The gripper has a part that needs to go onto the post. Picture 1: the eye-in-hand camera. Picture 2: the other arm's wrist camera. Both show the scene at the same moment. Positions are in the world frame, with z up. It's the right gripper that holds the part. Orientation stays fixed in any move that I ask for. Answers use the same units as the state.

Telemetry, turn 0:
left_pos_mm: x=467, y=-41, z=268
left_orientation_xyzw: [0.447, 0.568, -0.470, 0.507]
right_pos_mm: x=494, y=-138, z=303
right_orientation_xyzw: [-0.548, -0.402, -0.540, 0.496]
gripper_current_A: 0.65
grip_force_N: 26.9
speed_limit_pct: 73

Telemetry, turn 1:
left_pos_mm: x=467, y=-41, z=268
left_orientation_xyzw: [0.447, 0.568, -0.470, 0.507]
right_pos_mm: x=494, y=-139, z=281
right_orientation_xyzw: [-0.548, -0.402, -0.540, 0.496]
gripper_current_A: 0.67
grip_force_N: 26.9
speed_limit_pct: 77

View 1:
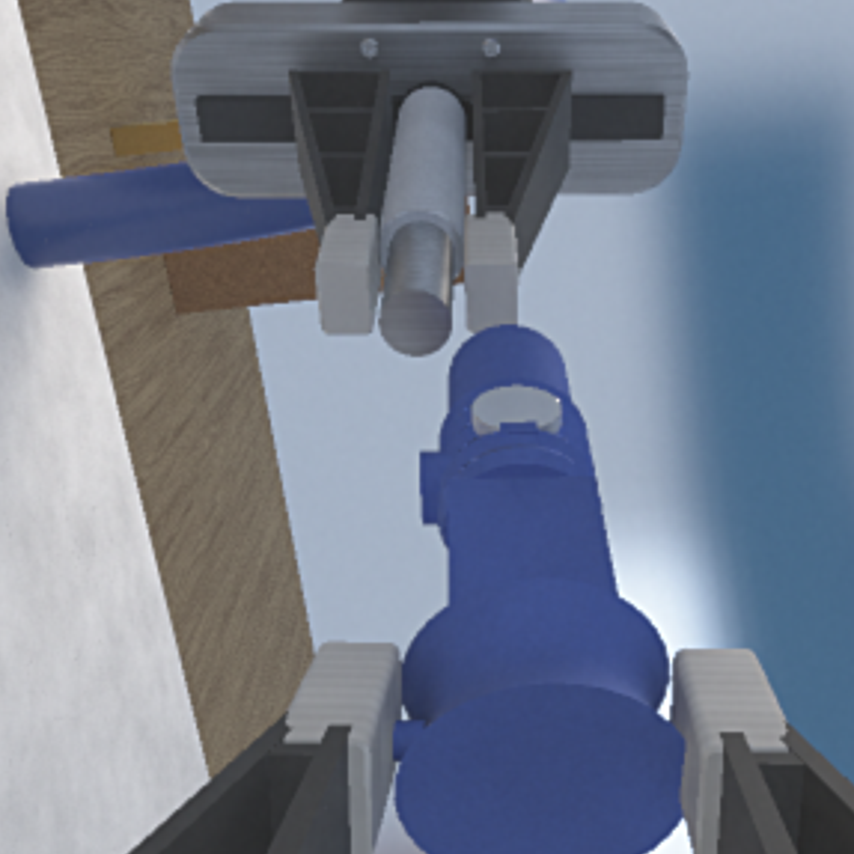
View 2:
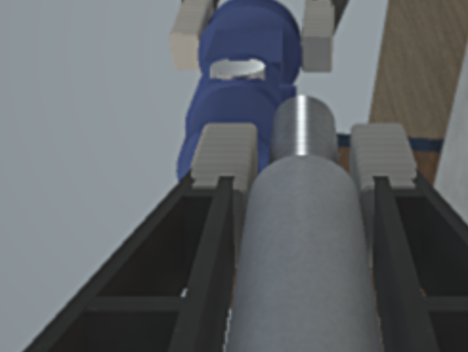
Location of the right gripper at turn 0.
x=494, y=-138, z=303
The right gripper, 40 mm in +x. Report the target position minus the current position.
x=40, y=0, z=0
